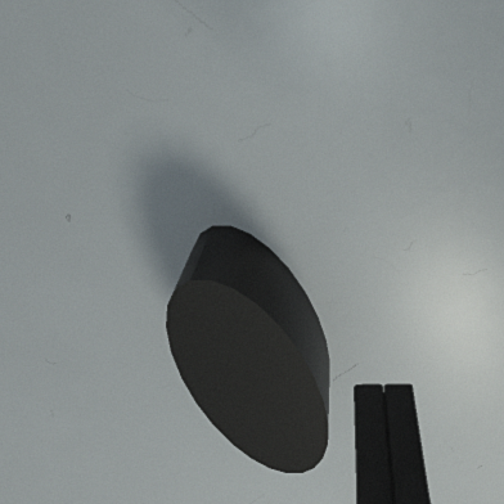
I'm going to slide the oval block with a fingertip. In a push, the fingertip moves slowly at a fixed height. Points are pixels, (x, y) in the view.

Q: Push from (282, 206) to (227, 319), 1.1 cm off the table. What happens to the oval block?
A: It slides, and turns counterclockwise by about 25° (seen from above).
